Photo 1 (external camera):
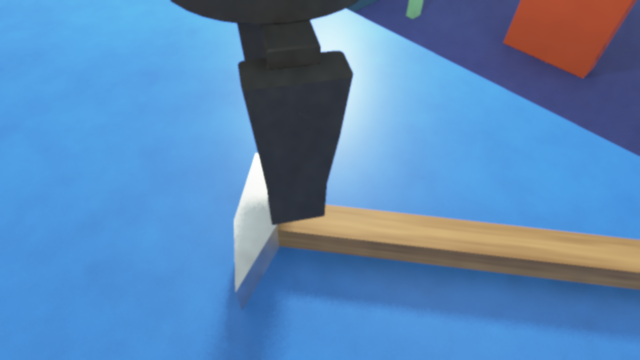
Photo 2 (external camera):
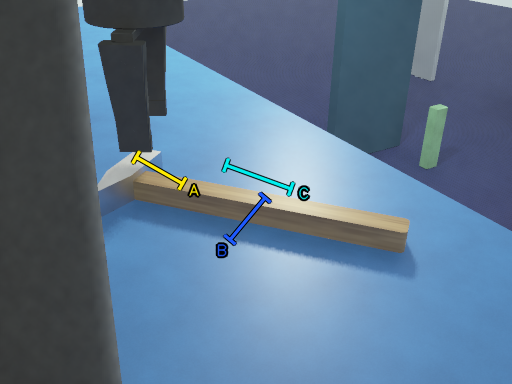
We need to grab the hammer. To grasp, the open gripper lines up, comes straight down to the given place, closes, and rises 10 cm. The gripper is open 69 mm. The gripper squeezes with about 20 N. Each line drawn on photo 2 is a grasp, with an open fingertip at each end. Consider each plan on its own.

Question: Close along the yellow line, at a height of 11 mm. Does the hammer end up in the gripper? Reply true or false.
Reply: false

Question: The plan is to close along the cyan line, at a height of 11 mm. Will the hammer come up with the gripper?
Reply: No
